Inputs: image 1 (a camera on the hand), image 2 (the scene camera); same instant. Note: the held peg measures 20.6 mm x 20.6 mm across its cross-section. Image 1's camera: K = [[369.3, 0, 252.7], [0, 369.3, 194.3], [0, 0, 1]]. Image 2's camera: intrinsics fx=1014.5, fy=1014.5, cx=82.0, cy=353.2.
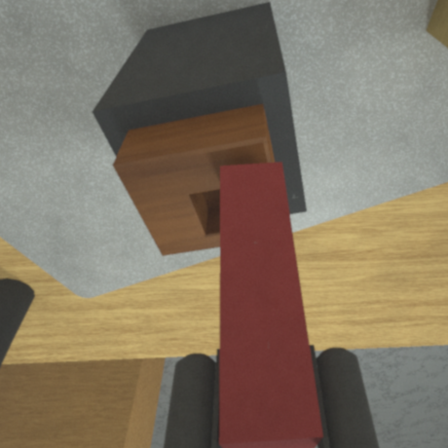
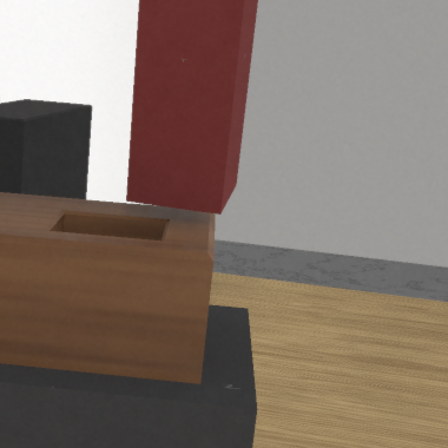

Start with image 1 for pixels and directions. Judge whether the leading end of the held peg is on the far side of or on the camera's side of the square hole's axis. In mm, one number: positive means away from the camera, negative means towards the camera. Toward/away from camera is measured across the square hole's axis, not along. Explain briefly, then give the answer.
Image 1: tip at (252, 184), square hole at (224, 212)
Image 2: tip at (182, 192), square hole at (109, 224)
Let g be the gap along the axis, d the offset away from image 1's camera, and s the offset to the right in image 1
s ≈ 10.1 mm
In image 1 it looks -10.3 mm out along the axis: 0.68 g + 0.73 d - 0.04 s = -10.3
In image 2 it looks 8.1 mm out along the axis: 0.98 g - 0.18 d - 0.06 s = 8.1
Solving: g = 5.5 mm, d = -18.6 mm
Answer: -18.6

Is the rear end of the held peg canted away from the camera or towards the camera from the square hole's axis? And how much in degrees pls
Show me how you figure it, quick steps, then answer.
If it were straight, the held peg would be seen about 38° from end-on
It's seen about 48° from end-on
Its rear end leans 48 - 38 = 10° away from the camera, so its tip points towards the camera
Answer: 10 degrees away

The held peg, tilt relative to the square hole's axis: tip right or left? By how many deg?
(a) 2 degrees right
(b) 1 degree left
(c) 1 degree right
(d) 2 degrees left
d

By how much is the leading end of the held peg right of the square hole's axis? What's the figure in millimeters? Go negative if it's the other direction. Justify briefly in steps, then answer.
Tip at (252, 184), square hole at (224, 212)
Gap along the axis ≈ 5.5 mm
Pushed straight in, it lands at (252, 175)
Its miss has a component of 26.5 px right
Scale that way ≈ 2.63 px/mm
Offset = 26.5 / 2.63 = 10.1 mm
Answer: 10.1

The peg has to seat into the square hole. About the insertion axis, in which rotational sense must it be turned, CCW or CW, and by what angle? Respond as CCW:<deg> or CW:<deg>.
CCW:9

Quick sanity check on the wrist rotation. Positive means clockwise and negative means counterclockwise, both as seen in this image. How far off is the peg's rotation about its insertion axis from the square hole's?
9°
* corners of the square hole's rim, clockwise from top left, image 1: (188, 195), (246, 185), (258, 227), (205, 236)
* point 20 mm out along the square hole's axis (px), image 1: (222, 250)
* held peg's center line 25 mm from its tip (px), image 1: (256, 244)
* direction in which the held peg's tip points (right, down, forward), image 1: [-0.06, -0.76, 0.64]
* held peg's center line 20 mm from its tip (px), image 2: (191, 102)
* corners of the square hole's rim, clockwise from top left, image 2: (64, 210), (166, 219), (160, 240), (47, 229)
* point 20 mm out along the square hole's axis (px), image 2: (117, 127)
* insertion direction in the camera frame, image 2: [-0.06, 0.95, 0.31]
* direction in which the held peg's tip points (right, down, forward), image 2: [-0.04, 0.88, 0.47]
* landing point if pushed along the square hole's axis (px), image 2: (180, 217)
